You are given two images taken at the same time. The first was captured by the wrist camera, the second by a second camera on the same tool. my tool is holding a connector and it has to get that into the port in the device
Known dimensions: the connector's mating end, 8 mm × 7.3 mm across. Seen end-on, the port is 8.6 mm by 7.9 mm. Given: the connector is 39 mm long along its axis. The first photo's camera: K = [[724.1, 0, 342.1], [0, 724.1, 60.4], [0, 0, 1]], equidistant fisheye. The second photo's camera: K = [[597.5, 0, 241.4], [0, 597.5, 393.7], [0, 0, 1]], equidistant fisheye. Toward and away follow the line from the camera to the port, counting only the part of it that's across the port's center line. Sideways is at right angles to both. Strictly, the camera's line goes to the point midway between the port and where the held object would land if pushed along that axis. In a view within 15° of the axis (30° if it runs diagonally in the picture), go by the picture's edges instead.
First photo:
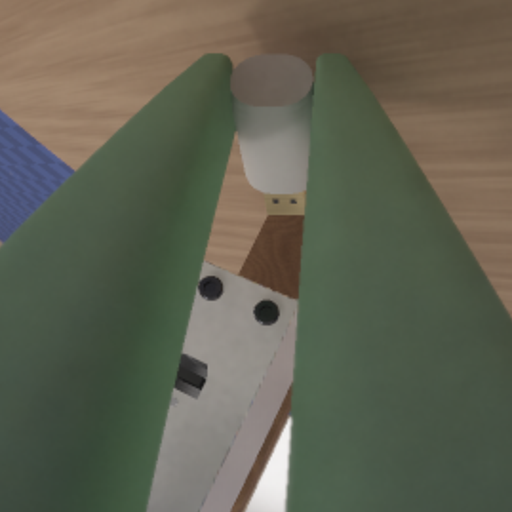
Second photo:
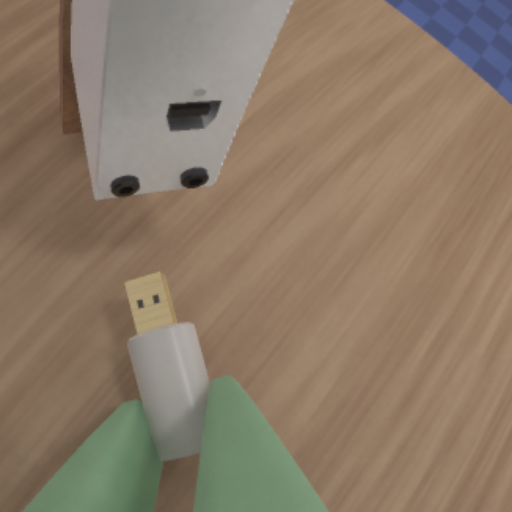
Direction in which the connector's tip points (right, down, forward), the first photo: [0.01, 0.68, 0.73]

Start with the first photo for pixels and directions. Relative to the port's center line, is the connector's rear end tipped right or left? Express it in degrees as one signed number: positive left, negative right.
-4

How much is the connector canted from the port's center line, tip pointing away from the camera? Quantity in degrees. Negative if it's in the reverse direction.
-7
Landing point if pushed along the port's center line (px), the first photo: (291, 221)

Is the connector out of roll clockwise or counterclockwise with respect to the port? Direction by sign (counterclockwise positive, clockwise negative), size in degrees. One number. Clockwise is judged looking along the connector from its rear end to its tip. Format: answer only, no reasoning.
23

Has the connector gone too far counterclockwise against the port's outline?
Yes
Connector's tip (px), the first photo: (287, 201)
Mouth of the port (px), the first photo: (187, 374)
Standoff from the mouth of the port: 12 mm
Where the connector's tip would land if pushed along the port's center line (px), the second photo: (136, 230)
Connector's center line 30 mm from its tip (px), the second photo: (181, 413)

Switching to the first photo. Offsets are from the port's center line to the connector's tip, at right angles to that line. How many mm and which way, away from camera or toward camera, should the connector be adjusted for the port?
21 mm toward the camera.

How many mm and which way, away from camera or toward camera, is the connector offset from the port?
21 mm away from the camera.
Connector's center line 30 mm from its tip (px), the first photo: (275, 111)
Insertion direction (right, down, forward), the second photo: [-0.24, -0.96, 0.13]
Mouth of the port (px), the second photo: (191, 116)
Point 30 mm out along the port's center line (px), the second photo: (235, 282)
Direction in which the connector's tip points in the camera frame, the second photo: [-0.26, -0.97, -0.01]
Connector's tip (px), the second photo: (146, 278)

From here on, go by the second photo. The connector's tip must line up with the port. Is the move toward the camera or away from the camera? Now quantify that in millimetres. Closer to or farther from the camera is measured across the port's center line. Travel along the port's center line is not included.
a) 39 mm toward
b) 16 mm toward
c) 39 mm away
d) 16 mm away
a

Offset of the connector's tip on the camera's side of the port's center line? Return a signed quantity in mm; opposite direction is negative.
-39

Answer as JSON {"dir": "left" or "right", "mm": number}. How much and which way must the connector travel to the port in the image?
{"dir": "right", "mm": 15}

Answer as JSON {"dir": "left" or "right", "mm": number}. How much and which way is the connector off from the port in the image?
{"dir": "left", "mm": 15}

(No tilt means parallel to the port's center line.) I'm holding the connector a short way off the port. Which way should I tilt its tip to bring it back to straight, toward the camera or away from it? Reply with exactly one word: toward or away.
away

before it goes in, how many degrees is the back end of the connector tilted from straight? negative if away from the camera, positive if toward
-8°
